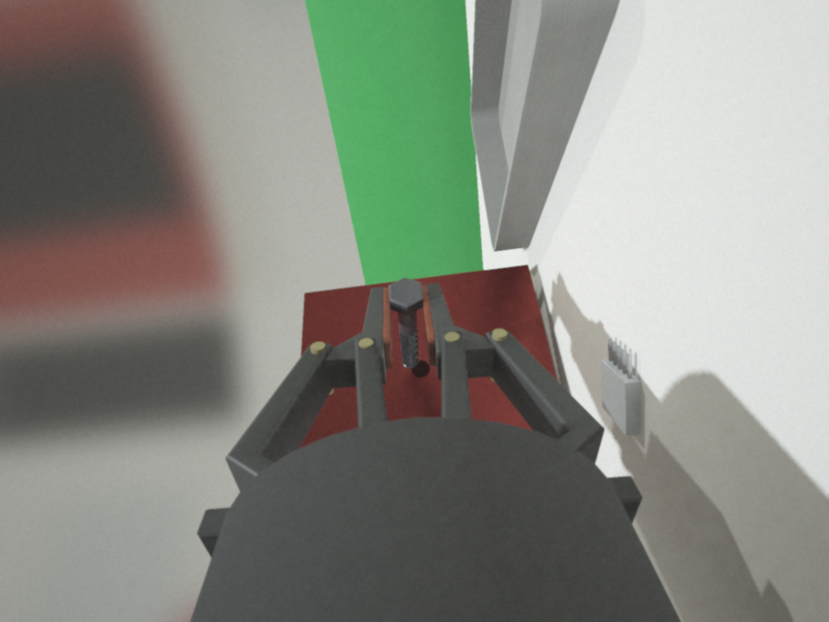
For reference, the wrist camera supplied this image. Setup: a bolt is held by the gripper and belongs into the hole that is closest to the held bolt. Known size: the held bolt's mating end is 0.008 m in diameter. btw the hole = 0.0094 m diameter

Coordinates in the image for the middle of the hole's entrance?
[420, 368]

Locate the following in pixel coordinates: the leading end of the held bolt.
[410, 361]

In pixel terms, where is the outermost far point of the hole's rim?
[418, 360]

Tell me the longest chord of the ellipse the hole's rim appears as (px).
19

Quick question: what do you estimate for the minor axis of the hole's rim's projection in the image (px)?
17

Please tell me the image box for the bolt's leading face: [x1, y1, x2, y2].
[402, 354, 418, 368]

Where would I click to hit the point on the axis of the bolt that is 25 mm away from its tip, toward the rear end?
[408, 333]

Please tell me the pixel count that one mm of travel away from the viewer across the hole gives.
1.9

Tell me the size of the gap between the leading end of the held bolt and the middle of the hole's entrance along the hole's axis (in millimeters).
11.7

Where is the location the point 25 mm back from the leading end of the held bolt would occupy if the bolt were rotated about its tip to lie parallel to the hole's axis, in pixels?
[403, 339]

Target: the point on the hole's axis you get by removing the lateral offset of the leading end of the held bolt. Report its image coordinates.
[418, 360]

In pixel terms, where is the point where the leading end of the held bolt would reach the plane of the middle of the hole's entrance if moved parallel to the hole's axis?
[413, 369]

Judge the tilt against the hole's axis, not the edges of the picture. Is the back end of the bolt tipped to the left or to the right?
right

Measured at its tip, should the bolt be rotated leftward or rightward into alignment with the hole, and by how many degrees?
Rightward, 7°

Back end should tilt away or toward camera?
toward

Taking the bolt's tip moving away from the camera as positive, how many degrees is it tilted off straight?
-5°
